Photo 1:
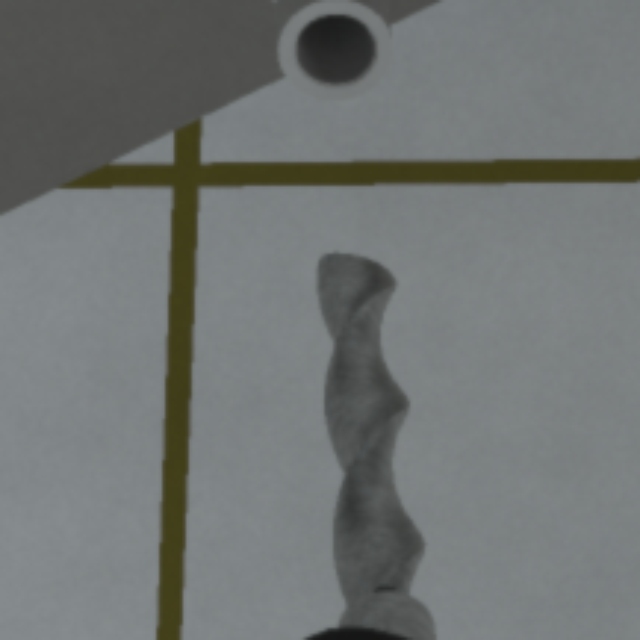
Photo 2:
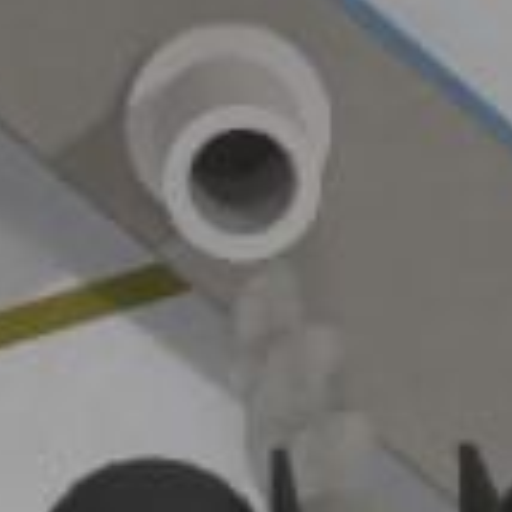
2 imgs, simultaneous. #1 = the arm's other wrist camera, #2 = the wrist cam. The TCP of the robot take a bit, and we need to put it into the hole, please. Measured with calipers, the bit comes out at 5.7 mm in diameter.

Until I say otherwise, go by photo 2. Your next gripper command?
It's lined up and straight, so slide it straight in.
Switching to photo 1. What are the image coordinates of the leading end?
(356, 270)
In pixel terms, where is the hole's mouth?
(335, 50)
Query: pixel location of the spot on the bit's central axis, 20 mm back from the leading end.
(370, 441)
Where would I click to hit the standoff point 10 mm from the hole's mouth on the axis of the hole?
(340, 110)
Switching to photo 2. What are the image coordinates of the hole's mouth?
(242, 182)
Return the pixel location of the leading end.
(277, 315)
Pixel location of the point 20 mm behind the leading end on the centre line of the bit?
(307, 428)
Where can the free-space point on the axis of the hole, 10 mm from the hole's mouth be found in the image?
(251, 219)
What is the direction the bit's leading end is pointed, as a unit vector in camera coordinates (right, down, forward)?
[0.06, -0.07, 1.00]
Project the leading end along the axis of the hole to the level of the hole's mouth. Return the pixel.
(242, 180)
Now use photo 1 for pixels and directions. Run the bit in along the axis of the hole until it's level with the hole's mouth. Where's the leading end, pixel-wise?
(336, 51)
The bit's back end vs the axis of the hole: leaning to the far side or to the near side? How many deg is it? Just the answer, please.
0°
